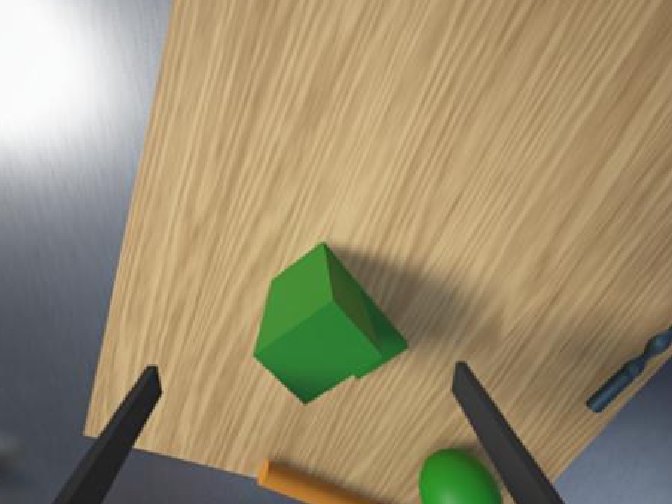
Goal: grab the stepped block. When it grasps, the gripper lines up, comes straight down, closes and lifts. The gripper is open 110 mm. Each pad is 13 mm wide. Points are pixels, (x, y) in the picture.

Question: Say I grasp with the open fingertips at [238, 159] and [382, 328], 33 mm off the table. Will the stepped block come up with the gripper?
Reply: No.
